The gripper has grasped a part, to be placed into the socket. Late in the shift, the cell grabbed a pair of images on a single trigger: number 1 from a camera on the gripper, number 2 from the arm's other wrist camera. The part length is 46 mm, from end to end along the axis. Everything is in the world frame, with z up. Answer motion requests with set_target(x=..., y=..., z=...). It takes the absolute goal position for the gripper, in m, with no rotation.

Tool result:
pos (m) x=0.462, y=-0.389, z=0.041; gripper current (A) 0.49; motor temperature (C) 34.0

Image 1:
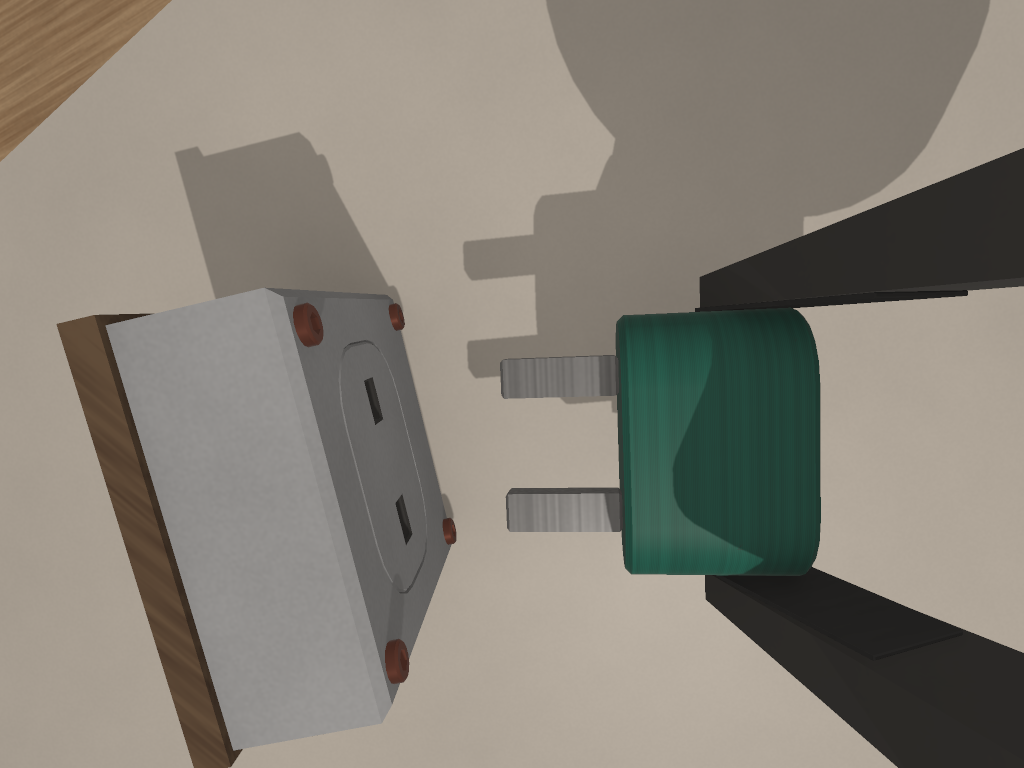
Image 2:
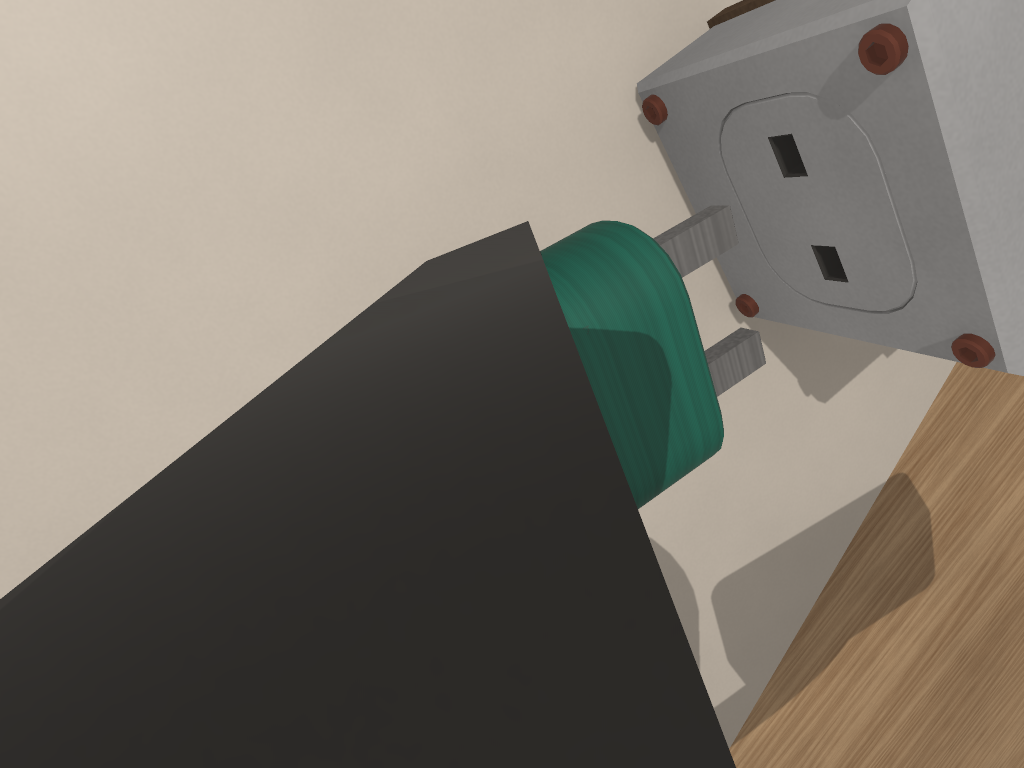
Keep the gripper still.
set_target(x=0.462, y=-0.389, z=0.041)
